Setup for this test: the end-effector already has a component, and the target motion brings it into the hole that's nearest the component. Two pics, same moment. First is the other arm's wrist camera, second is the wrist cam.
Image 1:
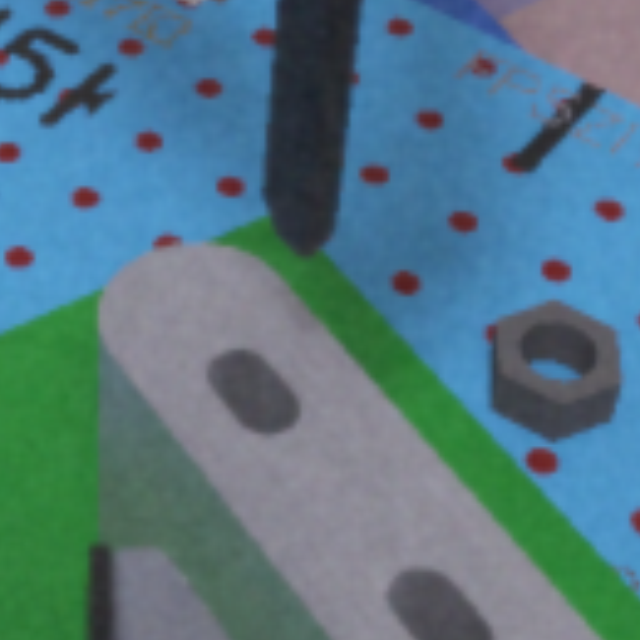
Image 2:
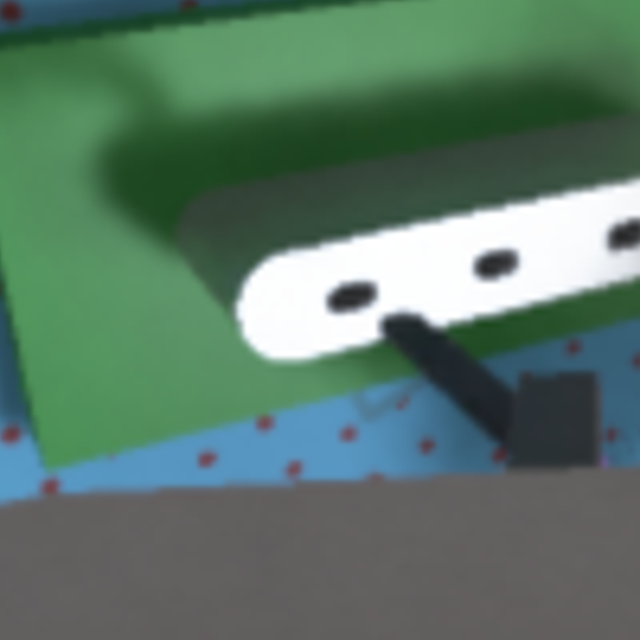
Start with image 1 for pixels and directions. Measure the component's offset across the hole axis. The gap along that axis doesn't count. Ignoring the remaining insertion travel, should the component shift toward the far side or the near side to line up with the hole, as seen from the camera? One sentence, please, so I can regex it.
It should shift toward the near side.
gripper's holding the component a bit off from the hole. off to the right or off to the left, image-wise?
to the right
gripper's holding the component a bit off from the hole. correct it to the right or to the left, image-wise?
to the left
